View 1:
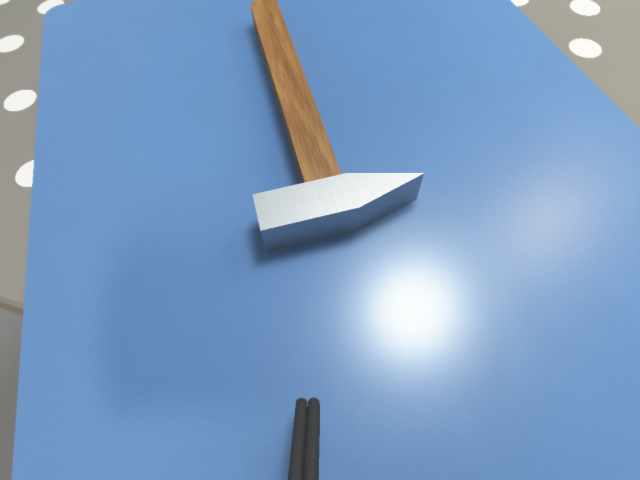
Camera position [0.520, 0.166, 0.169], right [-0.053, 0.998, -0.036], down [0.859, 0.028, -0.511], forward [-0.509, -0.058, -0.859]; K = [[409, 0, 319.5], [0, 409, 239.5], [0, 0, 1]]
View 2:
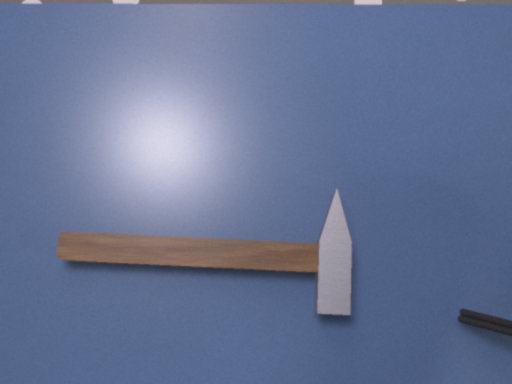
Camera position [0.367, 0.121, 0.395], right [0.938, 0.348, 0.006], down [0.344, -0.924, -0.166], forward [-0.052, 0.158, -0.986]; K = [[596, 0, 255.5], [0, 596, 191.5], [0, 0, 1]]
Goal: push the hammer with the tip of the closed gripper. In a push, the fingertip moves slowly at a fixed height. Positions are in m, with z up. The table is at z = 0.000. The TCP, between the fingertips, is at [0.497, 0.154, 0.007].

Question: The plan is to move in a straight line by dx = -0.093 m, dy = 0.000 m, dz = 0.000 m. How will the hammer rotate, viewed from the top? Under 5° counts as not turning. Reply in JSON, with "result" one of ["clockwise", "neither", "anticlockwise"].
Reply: {"result": "neither"}

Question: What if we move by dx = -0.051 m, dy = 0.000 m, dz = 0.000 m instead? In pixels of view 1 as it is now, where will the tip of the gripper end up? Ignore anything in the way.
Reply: [316, 280]
